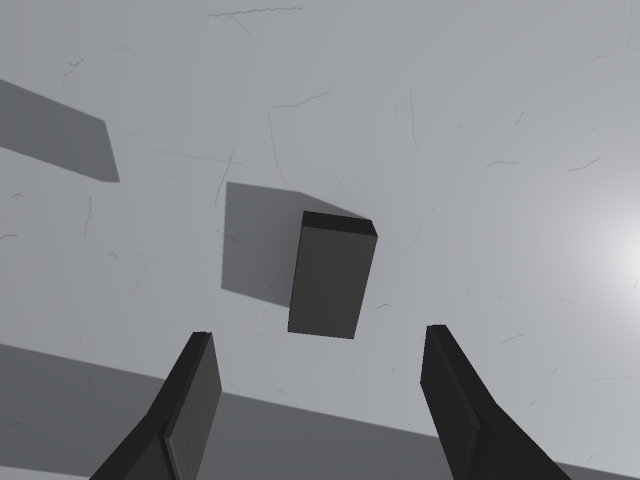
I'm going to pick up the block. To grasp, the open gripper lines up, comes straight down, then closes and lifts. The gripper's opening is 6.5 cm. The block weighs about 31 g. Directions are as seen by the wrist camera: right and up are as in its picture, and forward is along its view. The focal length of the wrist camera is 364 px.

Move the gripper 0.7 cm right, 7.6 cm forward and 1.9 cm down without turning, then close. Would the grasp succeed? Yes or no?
No

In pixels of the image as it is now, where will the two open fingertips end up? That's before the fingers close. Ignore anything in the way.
[272, 349] and [396, 345]

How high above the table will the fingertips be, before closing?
0.7 cm
